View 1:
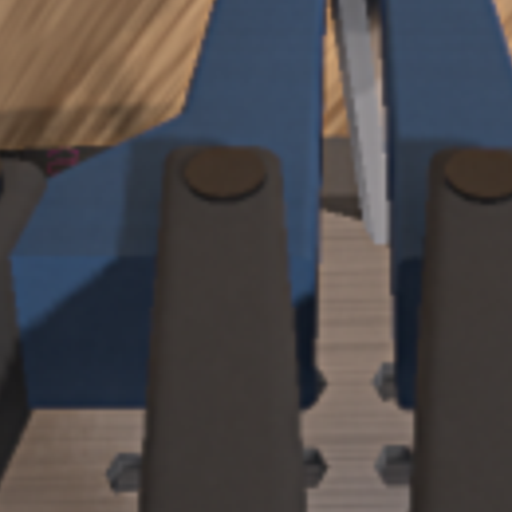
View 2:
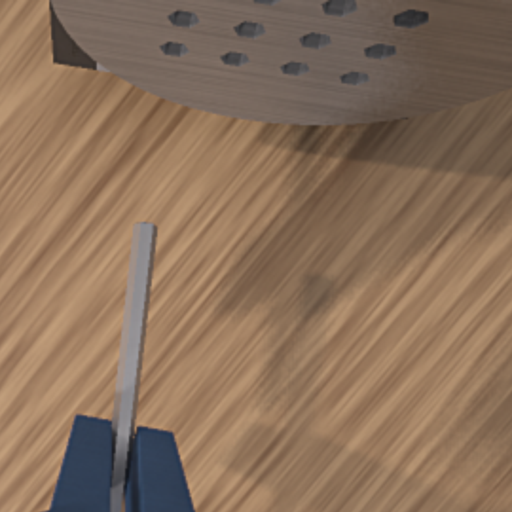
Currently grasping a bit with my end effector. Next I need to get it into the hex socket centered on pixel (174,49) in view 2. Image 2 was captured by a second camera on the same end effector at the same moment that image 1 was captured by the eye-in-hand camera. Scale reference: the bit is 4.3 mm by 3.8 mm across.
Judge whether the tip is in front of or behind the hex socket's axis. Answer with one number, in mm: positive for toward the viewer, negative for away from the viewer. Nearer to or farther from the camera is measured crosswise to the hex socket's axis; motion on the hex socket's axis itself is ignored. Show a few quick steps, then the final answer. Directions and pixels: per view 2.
View 2: tip at (145, 224), hex socket at (174, 49)
View 1: tip at (385, 227), hex socket at (393, 381)
Let g be the gap along the axis, d the offset away from view 2's camera, and s the offset to the right in view 2
s ≈ -0.6 mm
In view 2 it looks 26.7 mm out along the axis: 0.91 g + 0.42 d = 26.7
In view 1 it looks 15.1 mm out along the axis: 0.38 g + 0.92 d - 0.04 s = 15.1
Solving: g = 26.9 mm, d = 5.3 mm
Answer: -5.3
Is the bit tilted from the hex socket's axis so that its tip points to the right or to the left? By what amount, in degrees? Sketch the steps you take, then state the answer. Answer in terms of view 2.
Tip at (145, 224)
50 mm back along its center line: (114, 502)
If it were straight, that would be at (106, 501)
The difference has a component of 8.0 px to the right
At about 5.43 px/mm, that's 8.0 / 5.43 = 1.5 mm
Its back end leans asin(1.5 / 50) = 2° that way, so its tip points to the left
Answer: 2° left
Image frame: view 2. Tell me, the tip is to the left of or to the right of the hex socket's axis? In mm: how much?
0.6 mm left
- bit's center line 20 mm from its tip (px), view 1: (371, 125)
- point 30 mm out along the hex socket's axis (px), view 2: (148, 235)
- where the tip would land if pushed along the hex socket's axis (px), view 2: (168, 63)
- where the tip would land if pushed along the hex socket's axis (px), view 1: (393, 339)
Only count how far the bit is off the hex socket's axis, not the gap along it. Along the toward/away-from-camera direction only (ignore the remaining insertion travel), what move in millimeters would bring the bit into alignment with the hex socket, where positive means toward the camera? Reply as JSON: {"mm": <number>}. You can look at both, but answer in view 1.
{"mm": 5.0}
